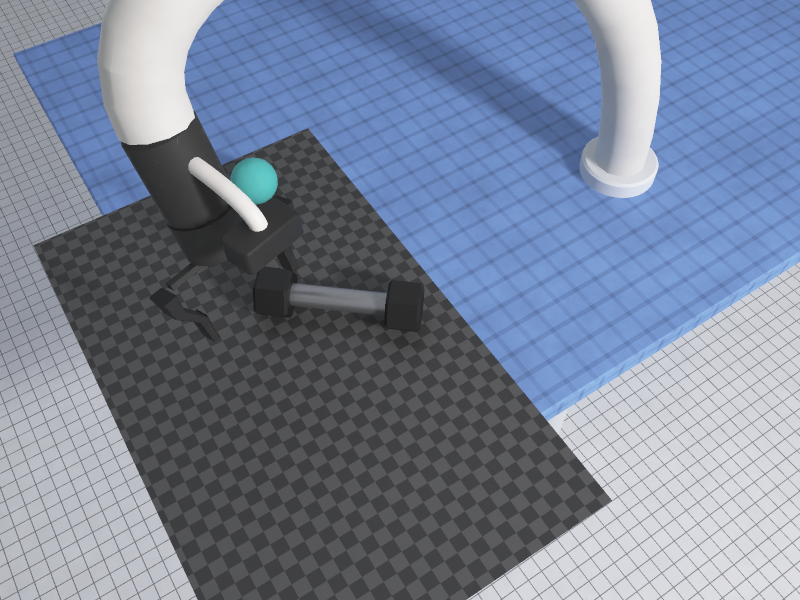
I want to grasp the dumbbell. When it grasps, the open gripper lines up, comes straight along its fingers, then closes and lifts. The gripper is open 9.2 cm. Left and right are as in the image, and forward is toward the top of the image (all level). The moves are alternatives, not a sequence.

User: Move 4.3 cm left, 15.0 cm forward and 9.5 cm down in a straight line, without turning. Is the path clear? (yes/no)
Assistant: no

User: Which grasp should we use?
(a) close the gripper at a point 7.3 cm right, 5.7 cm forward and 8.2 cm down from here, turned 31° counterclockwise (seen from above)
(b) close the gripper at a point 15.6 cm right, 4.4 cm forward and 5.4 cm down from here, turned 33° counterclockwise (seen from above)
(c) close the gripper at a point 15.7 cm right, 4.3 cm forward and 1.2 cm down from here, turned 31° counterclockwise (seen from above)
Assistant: (a)

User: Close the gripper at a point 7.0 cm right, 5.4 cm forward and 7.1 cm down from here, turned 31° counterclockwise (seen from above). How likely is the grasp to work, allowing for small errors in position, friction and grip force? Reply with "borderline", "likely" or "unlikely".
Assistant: borderline

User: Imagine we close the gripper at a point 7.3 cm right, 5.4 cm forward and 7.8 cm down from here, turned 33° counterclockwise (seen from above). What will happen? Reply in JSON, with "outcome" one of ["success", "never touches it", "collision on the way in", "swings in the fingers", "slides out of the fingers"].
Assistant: {"outcome": "success"}

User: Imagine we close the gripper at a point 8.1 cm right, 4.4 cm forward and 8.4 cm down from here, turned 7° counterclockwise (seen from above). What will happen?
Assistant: It swings in the fingers, since they grip too far from its center of mass.

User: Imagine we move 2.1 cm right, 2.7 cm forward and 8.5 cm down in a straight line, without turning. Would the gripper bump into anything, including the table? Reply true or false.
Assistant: true
